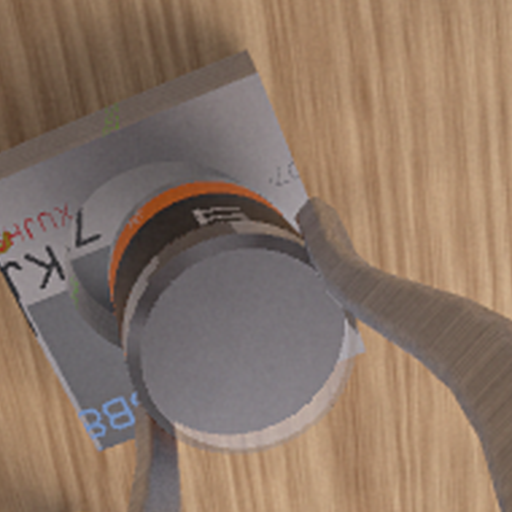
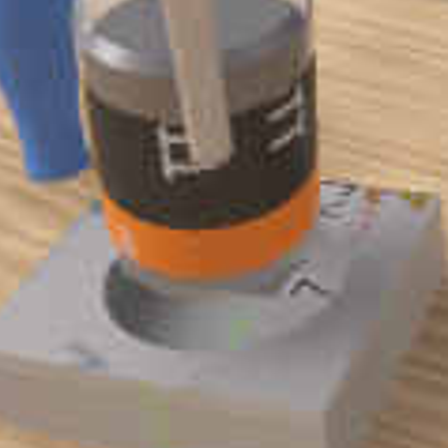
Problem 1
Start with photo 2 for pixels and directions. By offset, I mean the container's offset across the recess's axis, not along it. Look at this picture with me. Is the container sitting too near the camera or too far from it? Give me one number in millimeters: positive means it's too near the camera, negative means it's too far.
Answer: +7.8 mm
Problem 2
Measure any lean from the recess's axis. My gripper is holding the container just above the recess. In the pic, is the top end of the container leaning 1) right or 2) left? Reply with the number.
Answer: 1
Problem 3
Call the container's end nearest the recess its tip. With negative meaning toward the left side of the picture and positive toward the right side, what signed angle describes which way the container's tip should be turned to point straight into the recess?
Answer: +2.4°
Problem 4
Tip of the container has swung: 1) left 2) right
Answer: 1
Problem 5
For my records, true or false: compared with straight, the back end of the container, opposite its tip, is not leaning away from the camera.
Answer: True
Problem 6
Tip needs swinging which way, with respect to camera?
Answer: Toward the camera.
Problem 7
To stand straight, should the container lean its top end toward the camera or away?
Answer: away
